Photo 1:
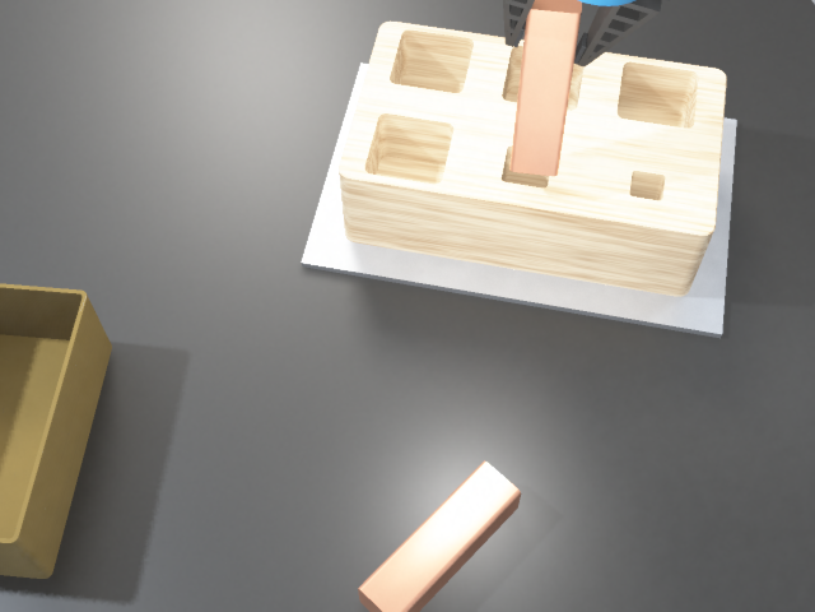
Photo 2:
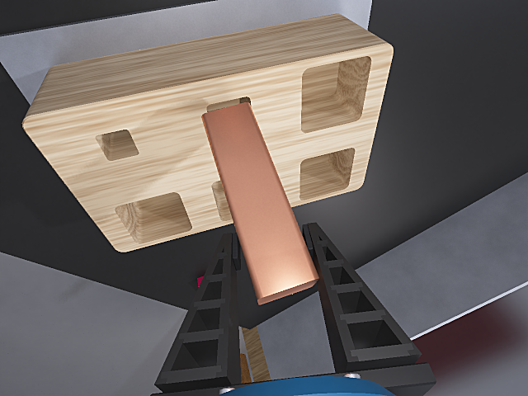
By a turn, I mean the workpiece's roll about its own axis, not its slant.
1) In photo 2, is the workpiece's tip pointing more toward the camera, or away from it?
away
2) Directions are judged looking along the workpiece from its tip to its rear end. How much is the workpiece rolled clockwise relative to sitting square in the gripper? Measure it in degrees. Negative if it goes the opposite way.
-2.5
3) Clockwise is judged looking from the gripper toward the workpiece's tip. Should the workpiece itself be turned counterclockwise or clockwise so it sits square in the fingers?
counterclockwise
